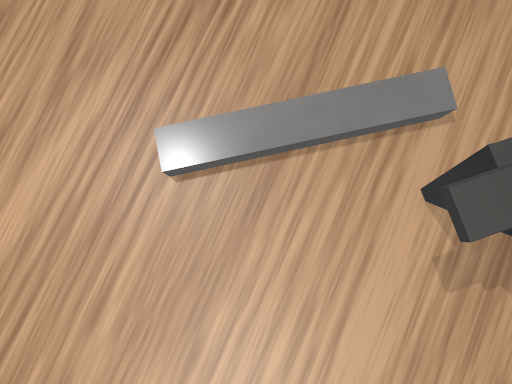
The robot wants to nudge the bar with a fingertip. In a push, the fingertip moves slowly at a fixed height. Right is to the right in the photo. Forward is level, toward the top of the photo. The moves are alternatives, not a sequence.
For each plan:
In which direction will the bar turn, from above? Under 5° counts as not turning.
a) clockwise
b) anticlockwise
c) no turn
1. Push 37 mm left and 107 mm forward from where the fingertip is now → b
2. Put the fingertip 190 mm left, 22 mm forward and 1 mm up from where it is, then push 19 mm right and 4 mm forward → c
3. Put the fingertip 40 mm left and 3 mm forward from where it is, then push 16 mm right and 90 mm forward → b
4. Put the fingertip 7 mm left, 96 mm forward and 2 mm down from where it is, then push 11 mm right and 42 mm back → a
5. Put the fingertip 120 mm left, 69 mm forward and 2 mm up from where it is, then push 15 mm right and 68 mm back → b
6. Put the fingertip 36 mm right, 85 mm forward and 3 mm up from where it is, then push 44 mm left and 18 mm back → c
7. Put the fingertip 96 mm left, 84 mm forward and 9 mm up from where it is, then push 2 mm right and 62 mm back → b
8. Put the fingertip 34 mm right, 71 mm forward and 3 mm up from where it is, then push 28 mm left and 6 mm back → c
